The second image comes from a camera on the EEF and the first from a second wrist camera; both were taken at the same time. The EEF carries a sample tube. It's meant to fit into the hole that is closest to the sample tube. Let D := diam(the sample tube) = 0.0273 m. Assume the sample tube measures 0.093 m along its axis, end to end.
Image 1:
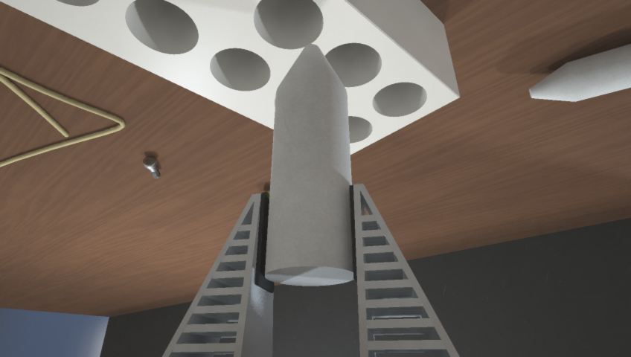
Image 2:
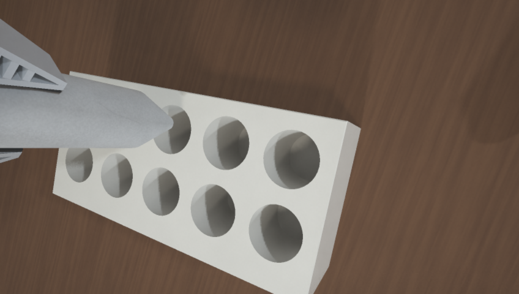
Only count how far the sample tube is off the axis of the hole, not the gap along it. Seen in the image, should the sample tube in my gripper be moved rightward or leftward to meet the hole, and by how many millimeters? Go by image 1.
Leftward, 9.9 mm
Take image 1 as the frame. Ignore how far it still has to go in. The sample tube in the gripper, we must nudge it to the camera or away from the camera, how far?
To the camera, 2.0 mm.
